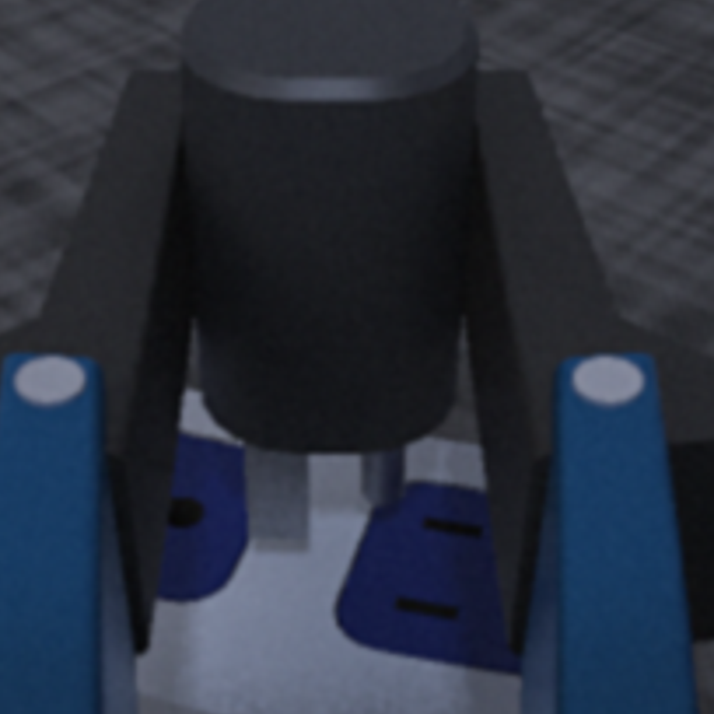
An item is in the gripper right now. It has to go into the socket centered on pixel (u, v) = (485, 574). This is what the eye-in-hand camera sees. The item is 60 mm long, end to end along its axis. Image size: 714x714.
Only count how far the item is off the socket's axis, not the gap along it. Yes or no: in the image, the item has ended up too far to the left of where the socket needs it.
Yes
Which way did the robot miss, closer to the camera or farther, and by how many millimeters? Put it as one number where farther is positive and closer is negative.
+5.1 mm
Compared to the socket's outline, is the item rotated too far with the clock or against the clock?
against
